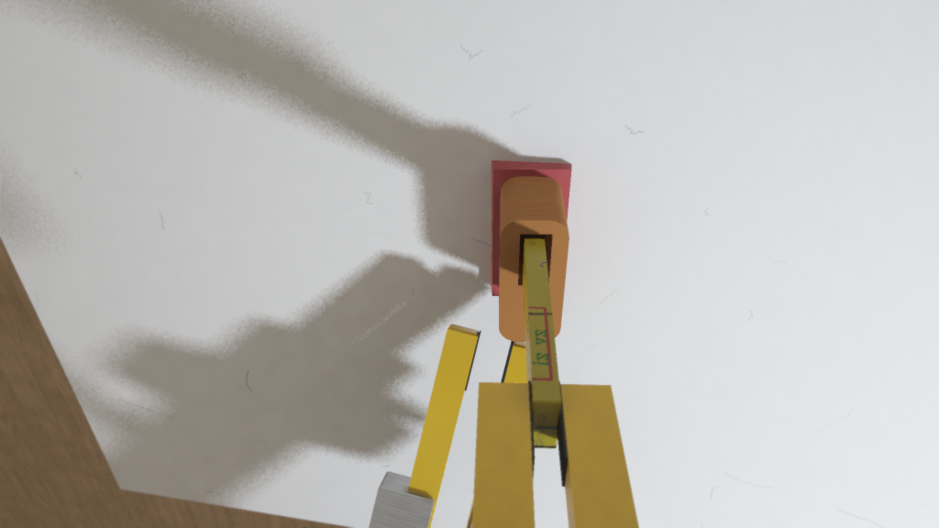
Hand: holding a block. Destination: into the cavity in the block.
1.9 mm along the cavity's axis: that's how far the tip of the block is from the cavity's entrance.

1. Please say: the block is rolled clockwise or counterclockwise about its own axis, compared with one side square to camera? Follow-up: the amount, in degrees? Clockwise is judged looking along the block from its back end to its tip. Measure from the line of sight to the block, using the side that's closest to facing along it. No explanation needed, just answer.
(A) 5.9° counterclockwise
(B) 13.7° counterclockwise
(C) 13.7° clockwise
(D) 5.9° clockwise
D

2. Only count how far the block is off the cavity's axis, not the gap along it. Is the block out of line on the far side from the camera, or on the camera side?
On the camera side, 1.8 mm.

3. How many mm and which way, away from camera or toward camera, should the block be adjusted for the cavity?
1.8 mm away from the camera.
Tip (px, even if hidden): [533, 259]
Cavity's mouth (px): [534, 260]
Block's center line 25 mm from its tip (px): [536, 307]
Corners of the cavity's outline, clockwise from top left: [520, 234], [552, 234], [548, 285], [518, 285]
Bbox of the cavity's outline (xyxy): [518, 234, 552, 285]
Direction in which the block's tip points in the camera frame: [0.05, -0.58, 0.82]
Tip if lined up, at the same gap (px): [535, 263]
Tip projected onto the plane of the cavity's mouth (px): [533, 256]
